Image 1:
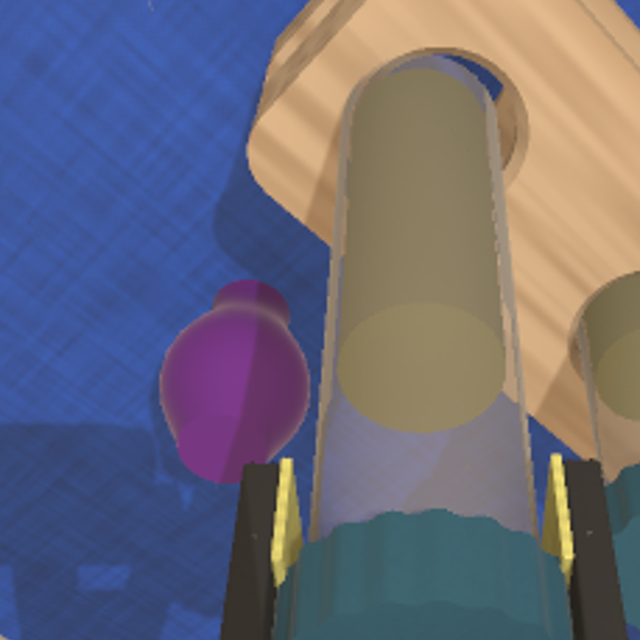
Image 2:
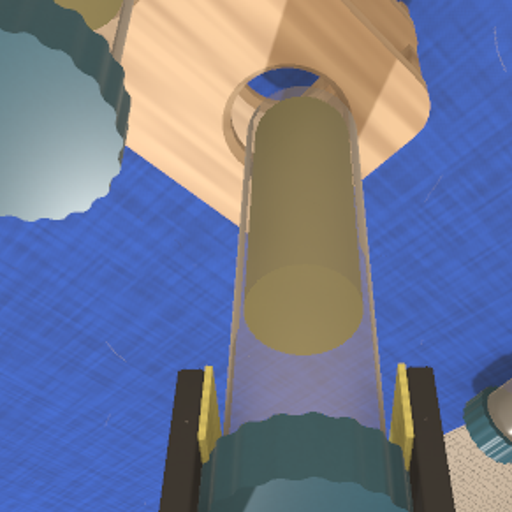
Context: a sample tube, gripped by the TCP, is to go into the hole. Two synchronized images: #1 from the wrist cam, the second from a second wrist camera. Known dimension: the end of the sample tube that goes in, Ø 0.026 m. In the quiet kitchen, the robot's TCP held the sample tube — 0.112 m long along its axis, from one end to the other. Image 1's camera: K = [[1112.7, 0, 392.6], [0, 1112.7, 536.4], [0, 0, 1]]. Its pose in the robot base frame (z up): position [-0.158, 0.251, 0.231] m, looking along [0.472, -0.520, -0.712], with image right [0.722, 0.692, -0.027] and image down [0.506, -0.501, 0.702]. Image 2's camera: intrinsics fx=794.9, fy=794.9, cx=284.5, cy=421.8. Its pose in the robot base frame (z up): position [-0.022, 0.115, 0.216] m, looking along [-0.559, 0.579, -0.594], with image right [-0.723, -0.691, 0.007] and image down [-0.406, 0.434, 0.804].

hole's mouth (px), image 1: [439, 138]
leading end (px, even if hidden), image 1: [419, 127]
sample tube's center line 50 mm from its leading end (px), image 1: [421, 315]
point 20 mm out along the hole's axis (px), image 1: [439, 195]
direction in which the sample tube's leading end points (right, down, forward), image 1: [0.01, -0.76, 0.66]
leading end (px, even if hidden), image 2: [301, 137]
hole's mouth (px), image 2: [287, 126]
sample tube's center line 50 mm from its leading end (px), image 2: [303, 272]
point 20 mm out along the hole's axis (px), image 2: [288, 179]
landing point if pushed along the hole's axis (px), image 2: [301, 135]
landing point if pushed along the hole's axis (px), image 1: [419, 124]

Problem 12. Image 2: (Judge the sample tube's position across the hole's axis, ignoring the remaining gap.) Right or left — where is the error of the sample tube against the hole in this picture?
Right

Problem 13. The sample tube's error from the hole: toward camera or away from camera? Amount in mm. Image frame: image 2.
Away from camera, 2.4 mm.

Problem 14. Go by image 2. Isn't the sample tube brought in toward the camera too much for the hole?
No

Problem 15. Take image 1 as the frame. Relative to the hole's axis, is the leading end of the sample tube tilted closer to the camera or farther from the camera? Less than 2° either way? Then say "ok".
closer

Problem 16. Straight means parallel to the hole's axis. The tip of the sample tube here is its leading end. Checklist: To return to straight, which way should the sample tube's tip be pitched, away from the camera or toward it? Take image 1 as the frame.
The tip should be pitched 4° away from the camera.
